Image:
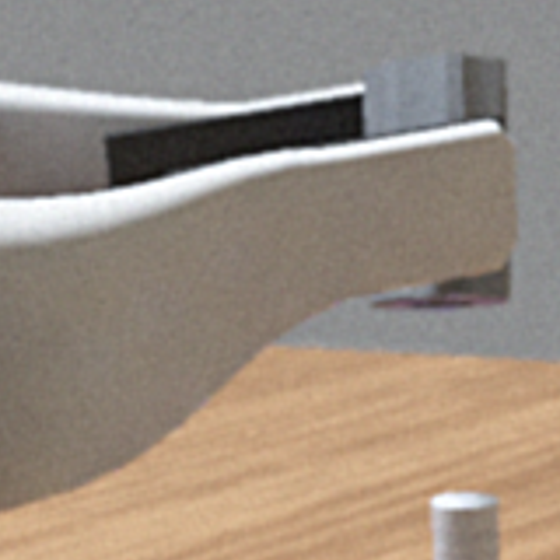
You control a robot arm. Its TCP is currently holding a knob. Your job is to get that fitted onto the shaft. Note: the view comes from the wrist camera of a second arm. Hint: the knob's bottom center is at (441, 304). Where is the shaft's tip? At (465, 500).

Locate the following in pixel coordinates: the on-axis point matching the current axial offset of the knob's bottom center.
(460, 306)
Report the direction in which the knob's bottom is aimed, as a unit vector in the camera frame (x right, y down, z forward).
[0.03, 1.00, 0.05]
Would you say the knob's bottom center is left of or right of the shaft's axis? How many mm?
Left, 1.8 mm
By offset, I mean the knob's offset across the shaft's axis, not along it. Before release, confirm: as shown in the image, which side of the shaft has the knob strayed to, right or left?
Left
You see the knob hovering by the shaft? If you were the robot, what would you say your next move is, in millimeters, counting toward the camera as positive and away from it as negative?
+3.0 mm
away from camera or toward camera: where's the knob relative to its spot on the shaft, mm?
away from camera, 3.0 mm
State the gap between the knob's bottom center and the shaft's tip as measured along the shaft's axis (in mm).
19.6 mm
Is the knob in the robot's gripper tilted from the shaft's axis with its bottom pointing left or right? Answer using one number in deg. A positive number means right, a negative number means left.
0
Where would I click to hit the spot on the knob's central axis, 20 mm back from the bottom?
(436, 102)
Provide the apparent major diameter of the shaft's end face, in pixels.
66 px
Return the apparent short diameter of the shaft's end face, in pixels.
14 px
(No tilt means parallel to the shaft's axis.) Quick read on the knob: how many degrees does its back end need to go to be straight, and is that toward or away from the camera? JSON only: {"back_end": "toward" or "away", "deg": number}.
{"back_end": "toward", "deg": 12}
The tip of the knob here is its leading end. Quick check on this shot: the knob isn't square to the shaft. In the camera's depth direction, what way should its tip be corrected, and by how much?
Away from the camera, 12°
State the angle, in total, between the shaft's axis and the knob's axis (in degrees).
12 degrees
